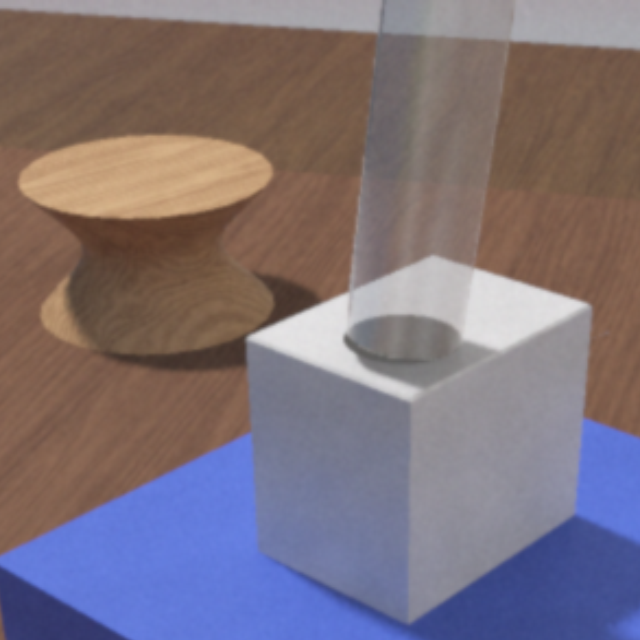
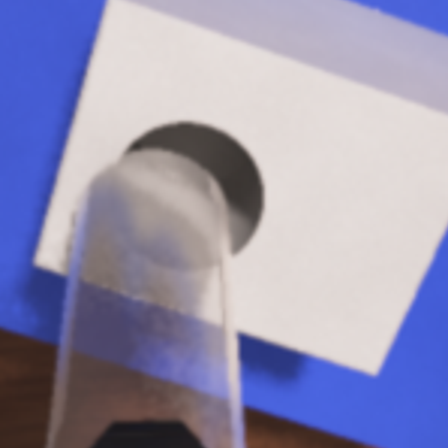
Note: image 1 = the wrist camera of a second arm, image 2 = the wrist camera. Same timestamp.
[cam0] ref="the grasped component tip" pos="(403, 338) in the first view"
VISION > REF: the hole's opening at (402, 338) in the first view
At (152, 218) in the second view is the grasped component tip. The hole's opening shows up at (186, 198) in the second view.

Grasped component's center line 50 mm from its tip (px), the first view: (435, 98)
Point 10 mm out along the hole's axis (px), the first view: (402, 294)
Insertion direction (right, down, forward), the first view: [0.00, 0.82, 0.57]
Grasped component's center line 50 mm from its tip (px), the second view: (147, 397)
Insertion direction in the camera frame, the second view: [0.07, -0.56, 0.83]
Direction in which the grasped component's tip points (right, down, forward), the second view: [0.00, -0.64, 0.77]
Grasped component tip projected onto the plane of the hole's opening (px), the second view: (153, 212)
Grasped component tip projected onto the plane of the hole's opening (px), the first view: (403, 350)

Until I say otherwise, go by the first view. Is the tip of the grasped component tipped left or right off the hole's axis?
Left

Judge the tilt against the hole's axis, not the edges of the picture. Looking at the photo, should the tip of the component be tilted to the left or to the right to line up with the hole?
To the right.

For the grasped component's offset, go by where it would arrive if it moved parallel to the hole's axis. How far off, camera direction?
6.1 mm too close to the camera.

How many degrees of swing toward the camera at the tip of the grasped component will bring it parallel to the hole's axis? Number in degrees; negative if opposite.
-1
